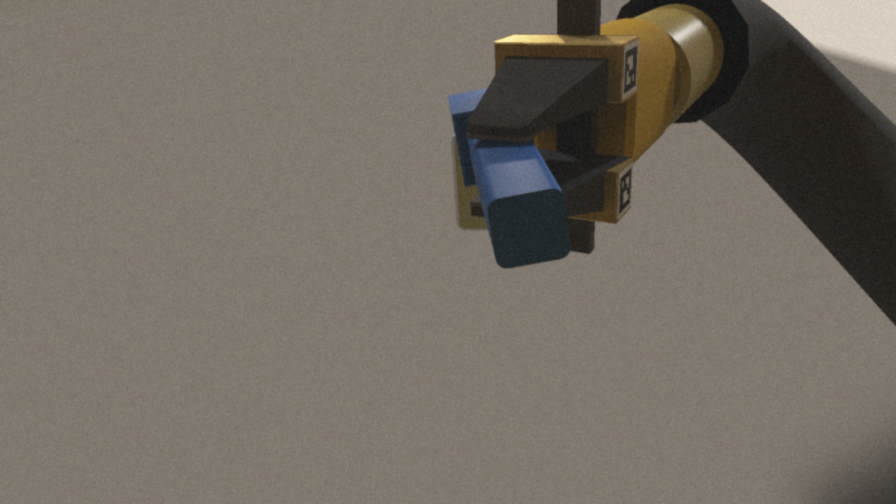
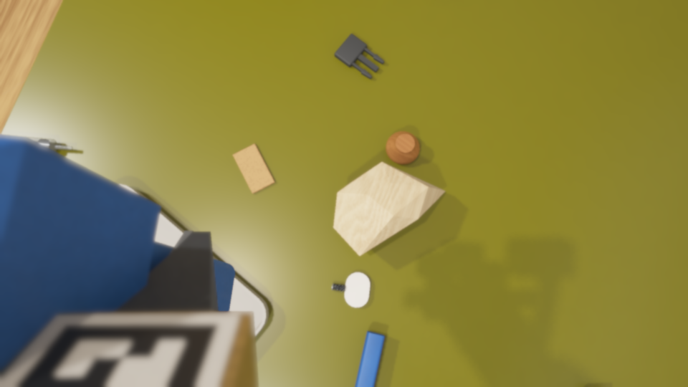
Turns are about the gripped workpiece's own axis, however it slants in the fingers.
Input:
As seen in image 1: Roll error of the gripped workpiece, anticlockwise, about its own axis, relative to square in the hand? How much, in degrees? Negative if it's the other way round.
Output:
7
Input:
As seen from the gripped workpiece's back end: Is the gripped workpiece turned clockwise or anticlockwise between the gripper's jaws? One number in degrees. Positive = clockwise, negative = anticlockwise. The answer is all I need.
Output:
7
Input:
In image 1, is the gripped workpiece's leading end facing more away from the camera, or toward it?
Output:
Toward
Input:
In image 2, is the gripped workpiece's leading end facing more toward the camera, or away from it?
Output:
Away
